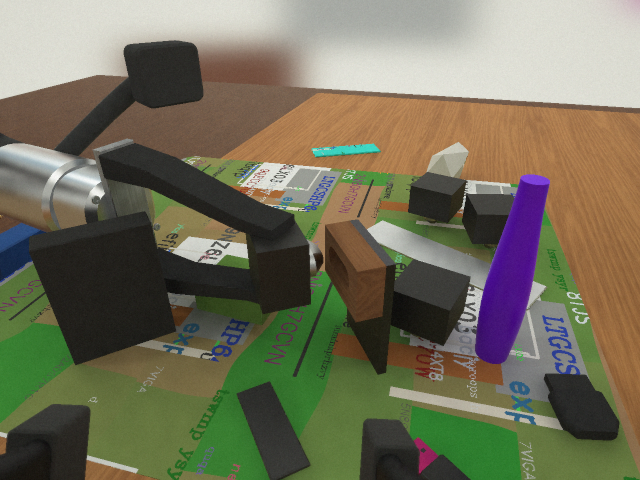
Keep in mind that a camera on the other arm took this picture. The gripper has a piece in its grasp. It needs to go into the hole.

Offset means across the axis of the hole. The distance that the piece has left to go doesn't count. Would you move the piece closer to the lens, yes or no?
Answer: Yes

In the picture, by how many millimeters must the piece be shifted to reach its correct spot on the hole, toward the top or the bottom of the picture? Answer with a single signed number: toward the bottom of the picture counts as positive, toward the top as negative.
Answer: +8.4 mm
